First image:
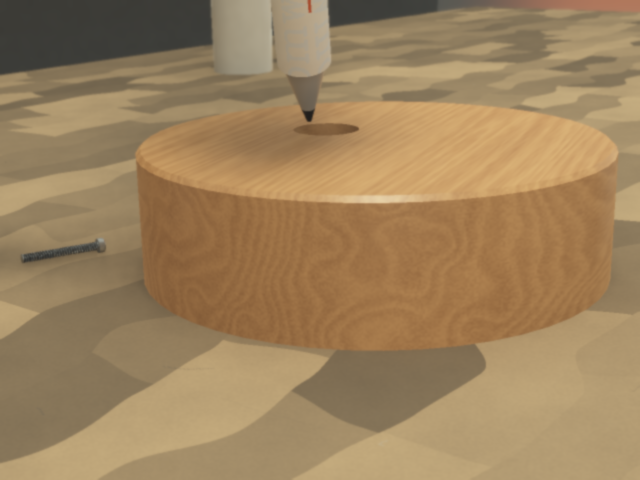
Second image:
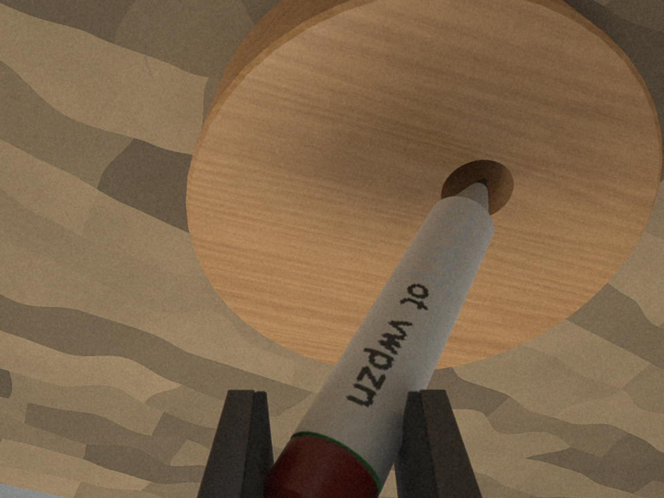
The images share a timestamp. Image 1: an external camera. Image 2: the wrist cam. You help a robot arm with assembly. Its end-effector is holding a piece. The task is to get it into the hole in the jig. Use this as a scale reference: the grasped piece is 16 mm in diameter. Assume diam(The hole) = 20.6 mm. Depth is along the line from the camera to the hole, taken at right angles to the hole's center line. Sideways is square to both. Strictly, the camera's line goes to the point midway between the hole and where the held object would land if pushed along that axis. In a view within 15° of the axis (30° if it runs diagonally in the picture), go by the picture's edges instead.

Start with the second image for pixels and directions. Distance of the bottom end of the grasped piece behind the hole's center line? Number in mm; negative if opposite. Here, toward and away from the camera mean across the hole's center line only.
-4.5
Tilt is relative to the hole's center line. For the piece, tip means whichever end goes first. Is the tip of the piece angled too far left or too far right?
Too far right
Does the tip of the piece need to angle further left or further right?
Further left
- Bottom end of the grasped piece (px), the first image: (309, 120)
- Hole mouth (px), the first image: (326, 129)
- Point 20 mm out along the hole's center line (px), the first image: (325, 64)
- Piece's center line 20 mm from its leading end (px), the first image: (304, 67)
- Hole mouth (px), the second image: (477, 191)
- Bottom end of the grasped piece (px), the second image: (483, 180)
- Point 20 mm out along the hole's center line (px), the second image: (495, 234)
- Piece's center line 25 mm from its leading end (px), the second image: (457, 230)
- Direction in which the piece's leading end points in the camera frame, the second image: [0.46, -0.58, 0.68]
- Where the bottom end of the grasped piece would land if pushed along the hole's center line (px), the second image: (481, 175)
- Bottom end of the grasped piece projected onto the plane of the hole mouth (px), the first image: (309, 128)
